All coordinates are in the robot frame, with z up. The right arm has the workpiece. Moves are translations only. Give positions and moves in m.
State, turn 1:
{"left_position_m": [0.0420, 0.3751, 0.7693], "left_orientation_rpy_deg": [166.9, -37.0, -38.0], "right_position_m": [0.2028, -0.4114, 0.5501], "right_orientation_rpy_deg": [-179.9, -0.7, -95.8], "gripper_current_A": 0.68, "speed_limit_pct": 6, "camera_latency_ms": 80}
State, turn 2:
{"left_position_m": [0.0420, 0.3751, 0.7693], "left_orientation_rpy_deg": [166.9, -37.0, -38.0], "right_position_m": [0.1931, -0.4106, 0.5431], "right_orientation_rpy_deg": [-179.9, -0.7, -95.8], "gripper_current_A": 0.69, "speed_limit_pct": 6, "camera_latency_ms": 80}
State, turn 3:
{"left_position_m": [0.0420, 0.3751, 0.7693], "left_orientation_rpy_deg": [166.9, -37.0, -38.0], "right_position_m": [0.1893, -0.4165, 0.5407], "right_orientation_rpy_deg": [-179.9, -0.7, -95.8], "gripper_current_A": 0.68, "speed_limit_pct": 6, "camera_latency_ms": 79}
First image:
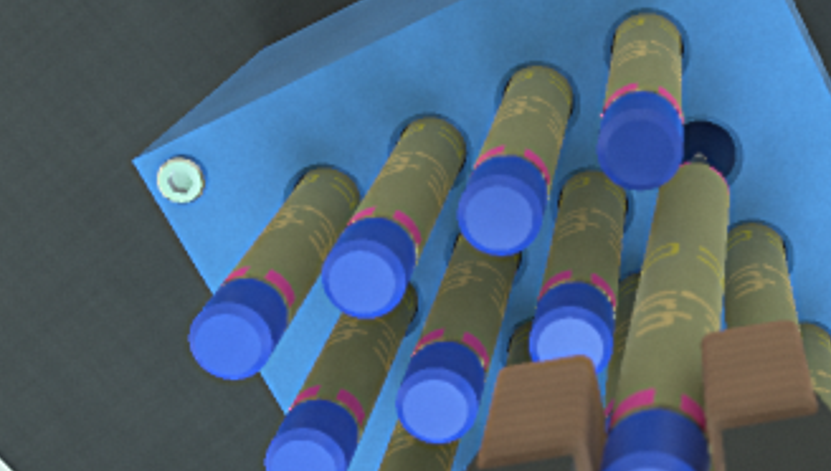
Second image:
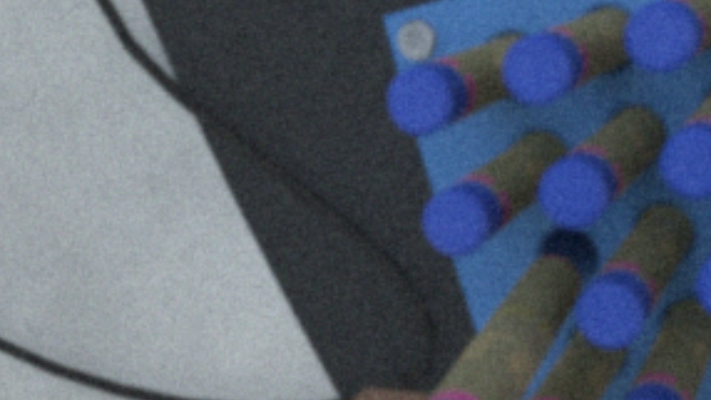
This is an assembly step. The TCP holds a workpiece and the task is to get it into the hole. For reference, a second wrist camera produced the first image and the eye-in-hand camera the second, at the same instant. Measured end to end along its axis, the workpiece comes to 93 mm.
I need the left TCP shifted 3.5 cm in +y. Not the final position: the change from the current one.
[0.0000, 0.0350, 0.0000]

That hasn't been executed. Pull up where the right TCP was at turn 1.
[0.2028, -0.4114, 0.5501]
